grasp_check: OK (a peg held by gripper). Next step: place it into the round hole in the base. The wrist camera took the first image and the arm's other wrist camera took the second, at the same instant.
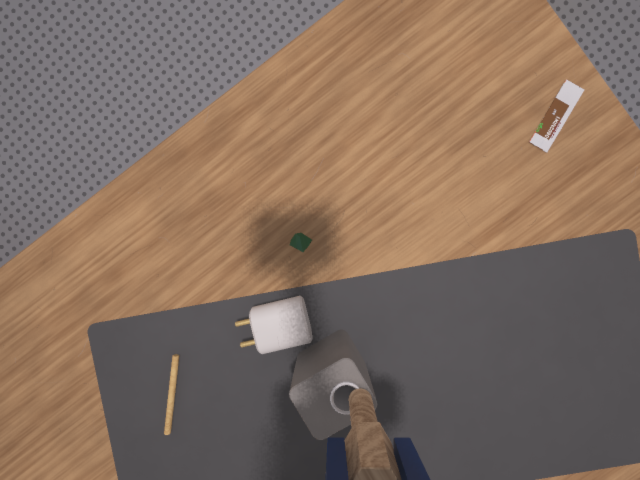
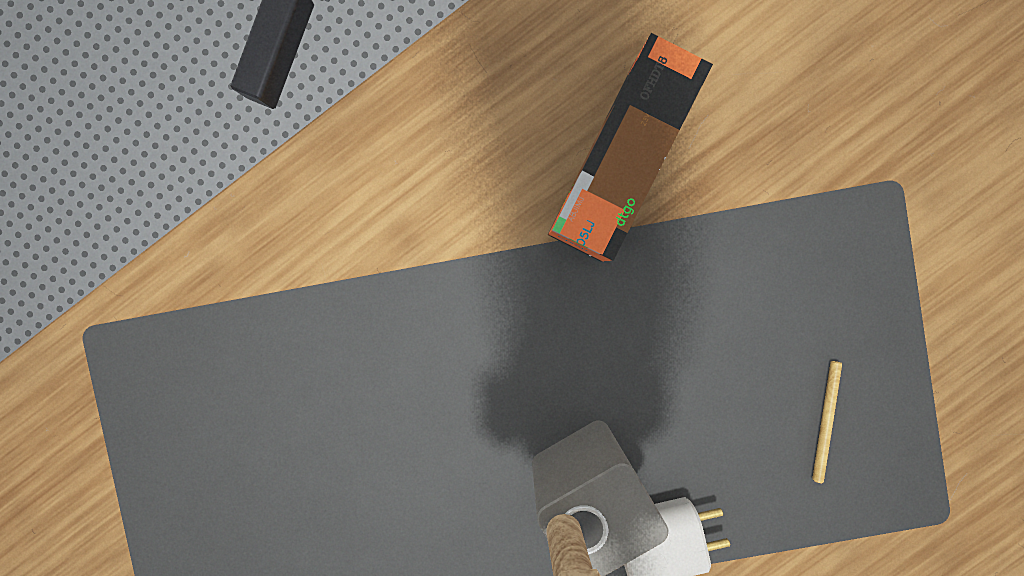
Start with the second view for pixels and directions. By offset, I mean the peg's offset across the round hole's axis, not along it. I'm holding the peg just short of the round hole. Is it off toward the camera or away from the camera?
It's off toward the camera.

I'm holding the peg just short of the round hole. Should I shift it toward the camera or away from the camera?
I should shift it away from the camera.

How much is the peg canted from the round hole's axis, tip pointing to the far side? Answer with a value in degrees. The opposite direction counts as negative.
-1

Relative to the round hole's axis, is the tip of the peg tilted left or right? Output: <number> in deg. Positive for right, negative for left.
-1

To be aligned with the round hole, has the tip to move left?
No

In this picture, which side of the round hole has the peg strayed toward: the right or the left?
It has strayed toward the left.
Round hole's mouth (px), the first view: [346, 398]
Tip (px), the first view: [360, 399]
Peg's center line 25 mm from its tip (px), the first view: [363, 421]
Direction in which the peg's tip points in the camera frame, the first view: [0.04, -0.02, 1.00]
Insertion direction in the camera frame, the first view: [0.02, -0.03, 1.00]
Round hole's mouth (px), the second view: [583, 531]
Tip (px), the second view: [563, 530]
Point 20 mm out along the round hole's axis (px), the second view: [591, 557]
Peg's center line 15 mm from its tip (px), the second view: [568, 550]
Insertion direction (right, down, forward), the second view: [0.00, -0.04, 1.00]
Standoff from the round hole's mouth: 0 mm
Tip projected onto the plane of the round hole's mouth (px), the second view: [563, 530]
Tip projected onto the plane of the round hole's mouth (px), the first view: [360, 399]

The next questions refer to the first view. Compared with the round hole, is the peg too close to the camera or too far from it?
Too far

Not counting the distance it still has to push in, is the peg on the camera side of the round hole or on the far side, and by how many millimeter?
On the far side, 2 mm.
